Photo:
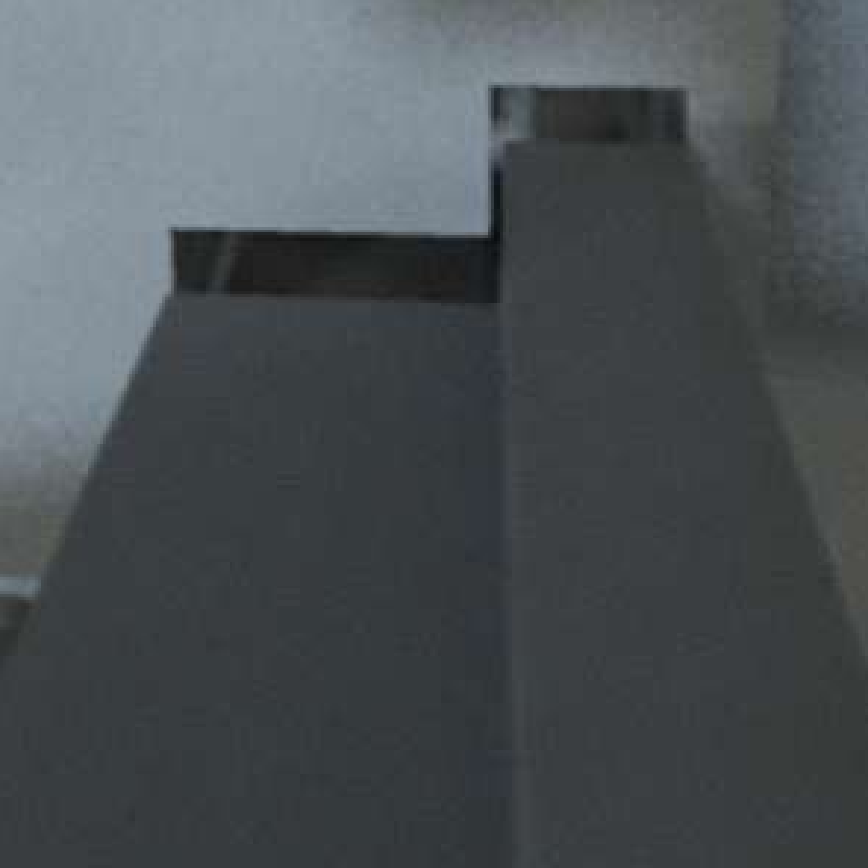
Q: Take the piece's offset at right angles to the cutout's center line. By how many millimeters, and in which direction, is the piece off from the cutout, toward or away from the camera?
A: 0.6 mm away from the camera
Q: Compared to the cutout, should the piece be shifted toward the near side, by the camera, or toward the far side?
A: Toward the near side, 0.6 mm.
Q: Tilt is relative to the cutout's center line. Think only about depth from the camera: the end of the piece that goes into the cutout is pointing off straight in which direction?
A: Away from the camera
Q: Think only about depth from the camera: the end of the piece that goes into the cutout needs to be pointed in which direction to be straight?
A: Toward the camera
